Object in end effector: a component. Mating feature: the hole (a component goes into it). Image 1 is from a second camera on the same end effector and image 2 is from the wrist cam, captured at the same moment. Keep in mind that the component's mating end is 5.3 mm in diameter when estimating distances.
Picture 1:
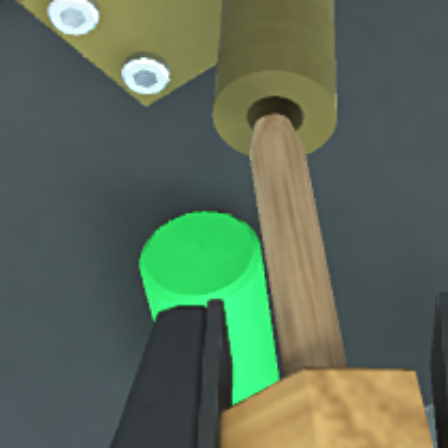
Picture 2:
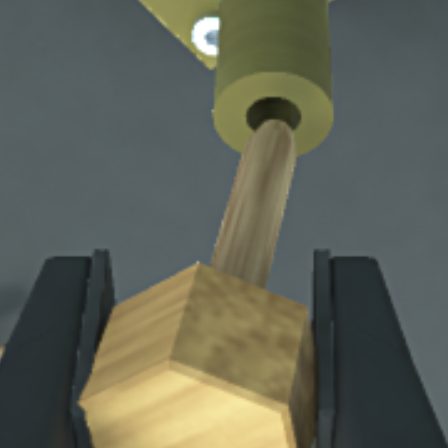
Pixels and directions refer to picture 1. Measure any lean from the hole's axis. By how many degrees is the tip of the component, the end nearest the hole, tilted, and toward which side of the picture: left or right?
9° to the left
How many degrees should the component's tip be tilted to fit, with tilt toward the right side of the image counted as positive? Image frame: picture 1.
9°
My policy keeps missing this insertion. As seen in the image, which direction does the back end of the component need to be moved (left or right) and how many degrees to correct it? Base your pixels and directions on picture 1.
Left, 9 degrees
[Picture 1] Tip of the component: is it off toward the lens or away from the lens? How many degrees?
Toward the lens, 7°
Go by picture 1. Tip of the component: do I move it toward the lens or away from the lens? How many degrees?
Away from the lens, 7°
